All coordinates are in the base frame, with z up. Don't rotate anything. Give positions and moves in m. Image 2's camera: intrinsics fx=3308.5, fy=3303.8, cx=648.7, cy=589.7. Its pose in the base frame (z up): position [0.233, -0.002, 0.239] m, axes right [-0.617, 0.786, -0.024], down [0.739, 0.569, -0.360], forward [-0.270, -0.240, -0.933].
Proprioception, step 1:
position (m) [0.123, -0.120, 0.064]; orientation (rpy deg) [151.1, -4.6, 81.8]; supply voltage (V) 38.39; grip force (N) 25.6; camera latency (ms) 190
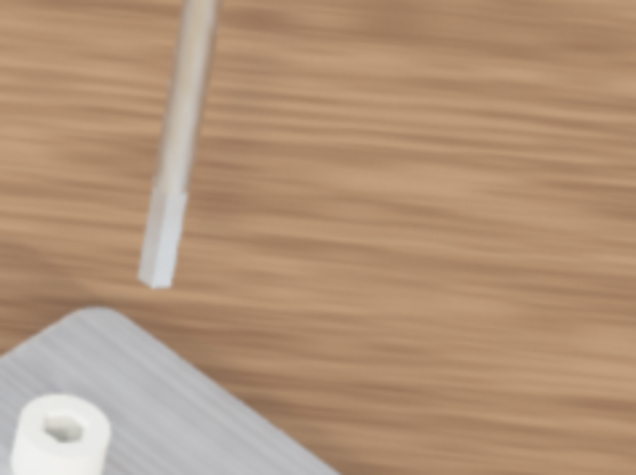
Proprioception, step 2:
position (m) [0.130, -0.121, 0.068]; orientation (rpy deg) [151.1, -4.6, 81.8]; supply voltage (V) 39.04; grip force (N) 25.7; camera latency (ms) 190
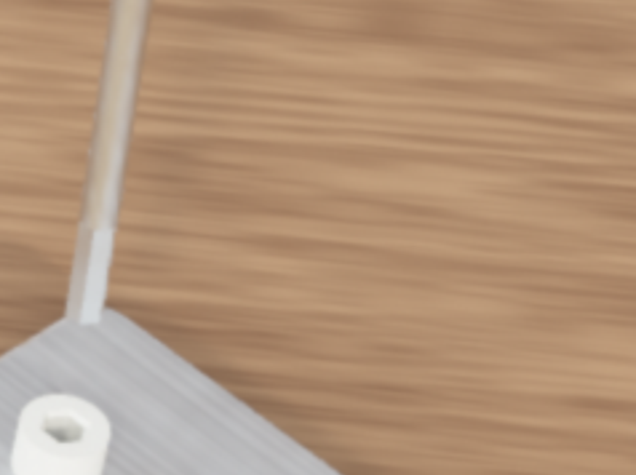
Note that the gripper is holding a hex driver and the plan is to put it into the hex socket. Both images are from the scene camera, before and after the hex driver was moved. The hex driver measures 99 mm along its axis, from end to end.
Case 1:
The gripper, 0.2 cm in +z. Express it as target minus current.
[0.000, 0.000, 0.002]
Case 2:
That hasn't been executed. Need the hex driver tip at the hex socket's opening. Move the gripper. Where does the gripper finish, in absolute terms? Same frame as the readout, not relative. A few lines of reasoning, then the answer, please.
Now at [0.130, -0.121, 0.068]
Move by [0.006, 0.001, -0.009]
x: 0.130 + 0.006 = 0.136
y: -0.121 + 0.001 = -0.120
z: 0.068 - 0.009 = 0.059
Final answer: [0.136, -0.120, 0.059]
